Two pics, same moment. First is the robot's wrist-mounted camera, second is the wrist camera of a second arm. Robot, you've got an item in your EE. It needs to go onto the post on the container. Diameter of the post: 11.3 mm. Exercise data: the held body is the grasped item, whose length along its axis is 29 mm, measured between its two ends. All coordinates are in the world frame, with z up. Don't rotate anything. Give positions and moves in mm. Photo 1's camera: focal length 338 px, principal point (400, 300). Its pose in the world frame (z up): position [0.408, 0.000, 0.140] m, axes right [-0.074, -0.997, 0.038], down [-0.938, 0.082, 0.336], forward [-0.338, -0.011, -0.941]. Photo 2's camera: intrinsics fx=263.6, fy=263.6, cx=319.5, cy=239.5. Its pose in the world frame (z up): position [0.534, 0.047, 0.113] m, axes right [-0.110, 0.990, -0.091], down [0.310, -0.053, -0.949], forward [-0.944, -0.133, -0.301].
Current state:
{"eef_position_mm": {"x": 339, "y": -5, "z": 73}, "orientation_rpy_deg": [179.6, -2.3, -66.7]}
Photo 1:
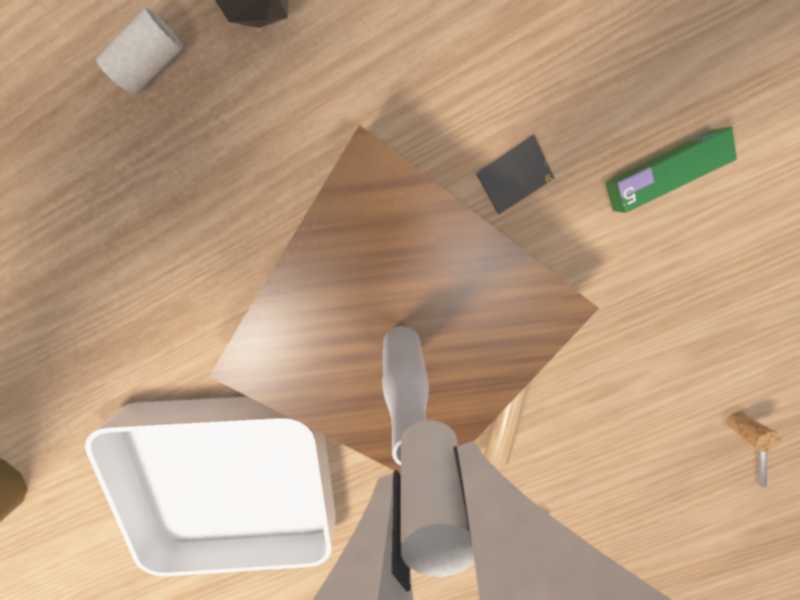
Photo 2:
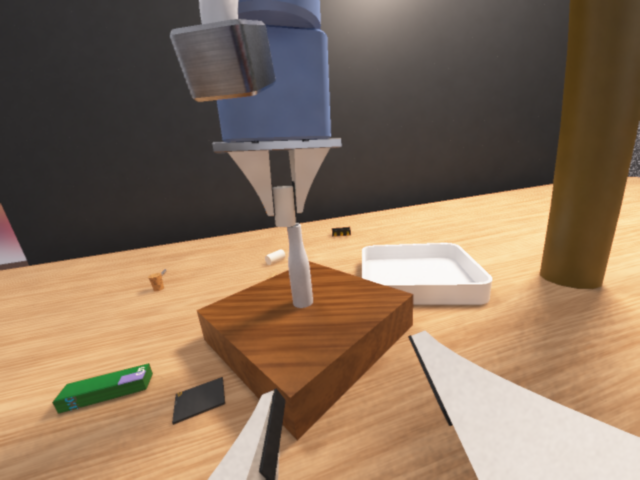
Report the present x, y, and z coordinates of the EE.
{"x": 339, "y": -5, "z": 73}
